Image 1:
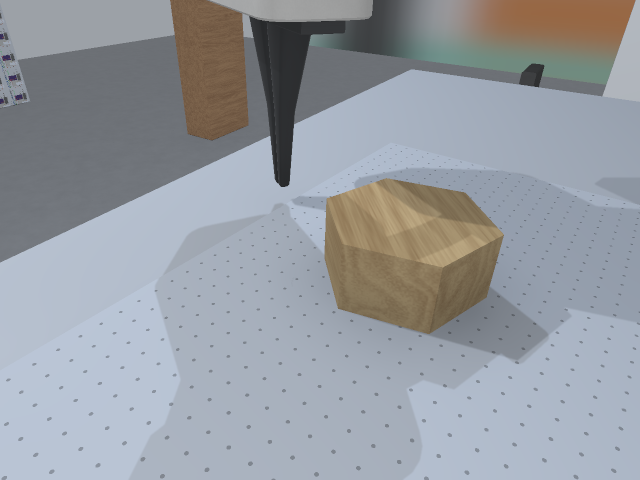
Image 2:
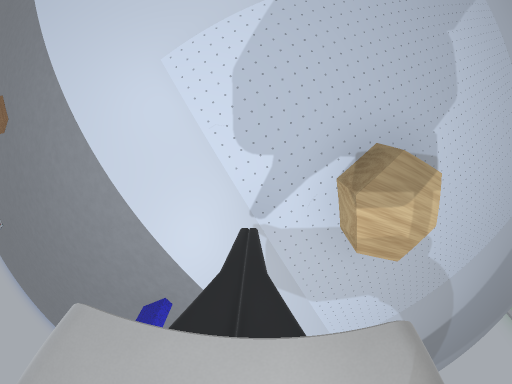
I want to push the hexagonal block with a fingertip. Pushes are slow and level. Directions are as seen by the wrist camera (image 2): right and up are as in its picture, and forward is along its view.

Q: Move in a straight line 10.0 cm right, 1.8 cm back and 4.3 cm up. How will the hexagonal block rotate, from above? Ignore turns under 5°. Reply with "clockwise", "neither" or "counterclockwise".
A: clockwise

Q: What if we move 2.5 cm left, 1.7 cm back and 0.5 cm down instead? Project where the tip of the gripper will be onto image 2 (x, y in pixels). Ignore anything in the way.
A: (212, 241)

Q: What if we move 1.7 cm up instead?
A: (249, 208)
